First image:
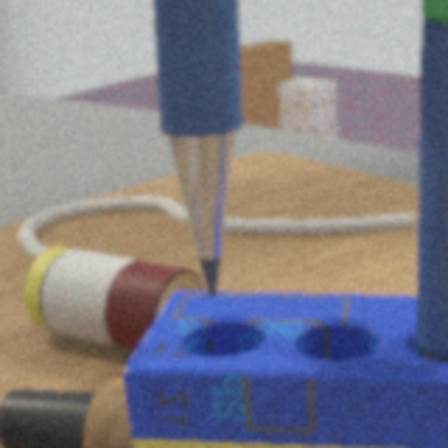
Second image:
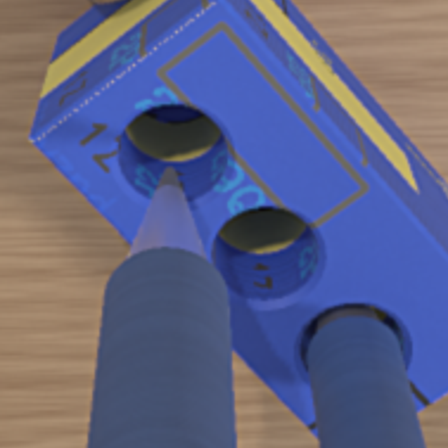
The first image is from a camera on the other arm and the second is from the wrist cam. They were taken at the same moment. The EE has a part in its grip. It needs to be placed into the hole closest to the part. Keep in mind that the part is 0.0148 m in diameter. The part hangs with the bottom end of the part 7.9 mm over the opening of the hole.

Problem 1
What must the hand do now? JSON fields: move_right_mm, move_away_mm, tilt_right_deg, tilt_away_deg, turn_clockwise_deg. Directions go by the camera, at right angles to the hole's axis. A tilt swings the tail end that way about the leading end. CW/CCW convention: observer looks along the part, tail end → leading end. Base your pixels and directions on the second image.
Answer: {"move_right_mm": 0.3, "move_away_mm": 1.8, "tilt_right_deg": 0, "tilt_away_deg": 0, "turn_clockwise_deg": 0}
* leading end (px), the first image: (212, 295)
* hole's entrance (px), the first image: (222, 335)
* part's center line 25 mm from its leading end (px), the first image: (204, 168)
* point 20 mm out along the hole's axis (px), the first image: (215, 237)
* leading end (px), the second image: (169, 171)
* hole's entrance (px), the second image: (172, 157)
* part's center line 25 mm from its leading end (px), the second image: (167, 266)
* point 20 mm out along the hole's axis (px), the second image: (170, 226)
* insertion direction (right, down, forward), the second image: [0.00, -0.32, 0.95]
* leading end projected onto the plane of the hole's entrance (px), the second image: (170, 146)
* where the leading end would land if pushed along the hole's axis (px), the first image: (215, 332)
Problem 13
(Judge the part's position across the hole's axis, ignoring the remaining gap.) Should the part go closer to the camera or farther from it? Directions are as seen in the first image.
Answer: Closer
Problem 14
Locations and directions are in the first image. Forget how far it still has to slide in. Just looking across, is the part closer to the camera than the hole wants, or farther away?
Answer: farther away
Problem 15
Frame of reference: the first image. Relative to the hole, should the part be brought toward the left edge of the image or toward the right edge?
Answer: It should be brought toward the right edge.
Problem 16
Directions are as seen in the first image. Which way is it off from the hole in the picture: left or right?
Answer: Left
